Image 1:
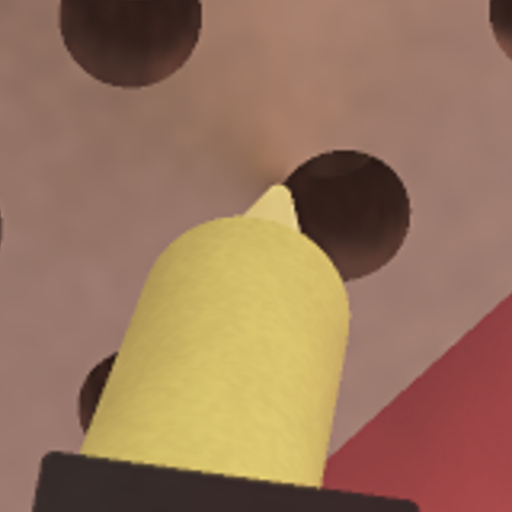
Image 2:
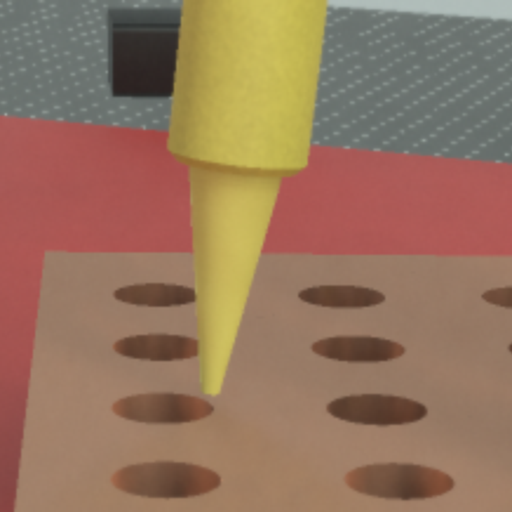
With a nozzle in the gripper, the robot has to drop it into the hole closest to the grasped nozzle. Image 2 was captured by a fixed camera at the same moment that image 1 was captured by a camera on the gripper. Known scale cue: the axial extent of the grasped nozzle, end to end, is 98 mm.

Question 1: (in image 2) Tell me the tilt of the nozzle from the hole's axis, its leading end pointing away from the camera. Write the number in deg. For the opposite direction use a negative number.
-4

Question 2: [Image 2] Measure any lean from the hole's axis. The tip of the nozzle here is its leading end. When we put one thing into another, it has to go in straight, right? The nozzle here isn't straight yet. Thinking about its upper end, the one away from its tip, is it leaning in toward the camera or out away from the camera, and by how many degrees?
Out away from the camera, 4 degrees.

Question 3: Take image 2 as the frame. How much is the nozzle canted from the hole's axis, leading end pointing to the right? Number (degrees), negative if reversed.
-6

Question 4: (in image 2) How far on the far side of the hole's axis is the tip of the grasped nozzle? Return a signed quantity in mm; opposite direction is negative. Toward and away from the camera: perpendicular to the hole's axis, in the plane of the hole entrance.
2.1

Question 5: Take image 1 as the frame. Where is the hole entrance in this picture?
[341, 216]

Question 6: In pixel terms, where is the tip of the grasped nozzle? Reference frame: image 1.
[278, 196]

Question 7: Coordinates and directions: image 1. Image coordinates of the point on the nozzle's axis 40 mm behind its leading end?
[219, 407]

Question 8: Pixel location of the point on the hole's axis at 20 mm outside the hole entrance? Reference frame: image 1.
[355, 317]

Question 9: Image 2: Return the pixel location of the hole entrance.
[162, 408]

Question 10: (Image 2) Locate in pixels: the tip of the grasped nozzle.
[209, 392]

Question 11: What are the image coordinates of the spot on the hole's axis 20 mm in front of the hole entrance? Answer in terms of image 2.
[164, 220]

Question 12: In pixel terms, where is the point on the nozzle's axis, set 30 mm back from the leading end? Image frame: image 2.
[243, 106]

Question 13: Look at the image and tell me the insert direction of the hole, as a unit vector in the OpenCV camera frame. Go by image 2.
[-0.02, 0.91, 0.42]

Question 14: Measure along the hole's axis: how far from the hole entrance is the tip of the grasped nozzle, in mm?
1.2 mm

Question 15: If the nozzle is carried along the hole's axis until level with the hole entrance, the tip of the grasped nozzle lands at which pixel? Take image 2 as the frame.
[209, 402]

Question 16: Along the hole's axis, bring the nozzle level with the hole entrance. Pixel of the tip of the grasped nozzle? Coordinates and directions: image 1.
[278, 191]

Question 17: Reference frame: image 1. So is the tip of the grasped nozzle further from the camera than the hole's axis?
No

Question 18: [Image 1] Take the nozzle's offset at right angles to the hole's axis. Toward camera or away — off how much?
2.7 mm toward the camera.
